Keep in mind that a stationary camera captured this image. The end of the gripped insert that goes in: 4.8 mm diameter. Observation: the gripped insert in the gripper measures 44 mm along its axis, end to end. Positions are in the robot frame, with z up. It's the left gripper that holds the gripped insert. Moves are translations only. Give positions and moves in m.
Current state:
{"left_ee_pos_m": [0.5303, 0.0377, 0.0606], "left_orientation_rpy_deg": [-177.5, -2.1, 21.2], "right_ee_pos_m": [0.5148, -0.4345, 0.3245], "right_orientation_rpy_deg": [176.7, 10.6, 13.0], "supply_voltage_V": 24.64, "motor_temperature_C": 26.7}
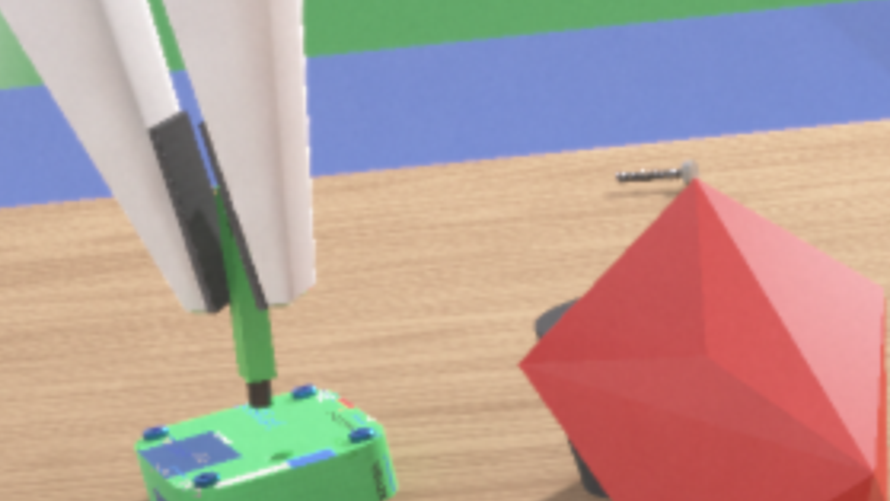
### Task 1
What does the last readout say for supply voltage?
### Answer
24.64 V

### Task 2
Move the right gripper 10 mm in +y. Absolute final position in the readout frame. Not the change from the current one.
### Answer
[0.5148, -0.4245, 0.3245]
